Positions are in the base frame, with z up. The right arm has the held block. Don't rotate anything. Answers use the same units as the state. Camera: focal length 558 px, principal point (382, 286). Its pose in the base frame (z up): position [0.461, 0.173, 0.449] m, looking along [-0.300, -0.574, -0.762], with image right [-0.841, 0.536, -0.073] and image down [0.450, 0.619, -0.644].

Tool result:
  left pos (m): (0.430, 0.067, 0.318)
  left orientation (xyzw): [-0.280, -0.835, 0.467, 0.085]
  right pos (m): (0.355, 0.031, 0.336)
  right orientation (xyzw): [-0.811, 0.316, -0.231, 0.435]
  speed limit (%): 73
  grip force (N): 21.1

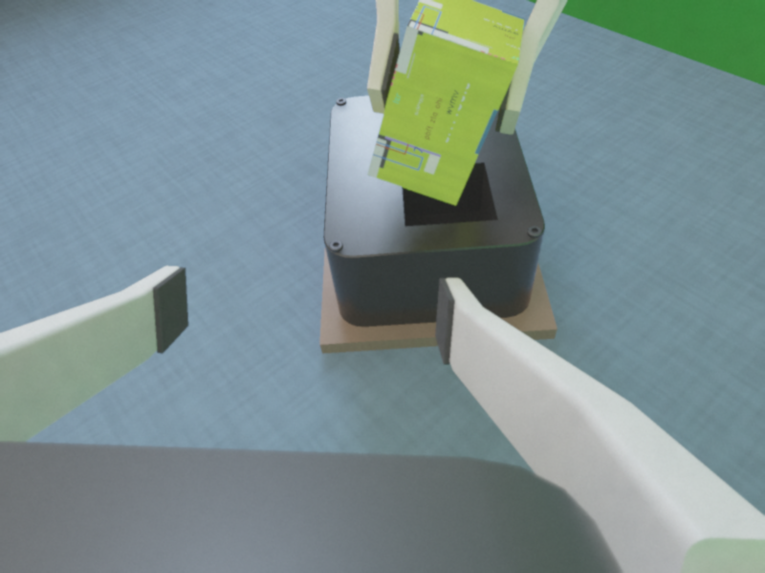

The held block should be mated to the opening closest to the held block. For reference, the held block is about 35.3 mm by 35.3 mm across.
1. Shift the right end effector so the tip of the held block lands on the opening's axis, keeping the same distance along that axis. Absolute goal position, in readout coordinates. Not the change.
(0.346, 0.037, 0.336)
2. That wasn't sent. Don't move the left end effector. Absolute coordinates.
(0.430, 0.067, 0.318)
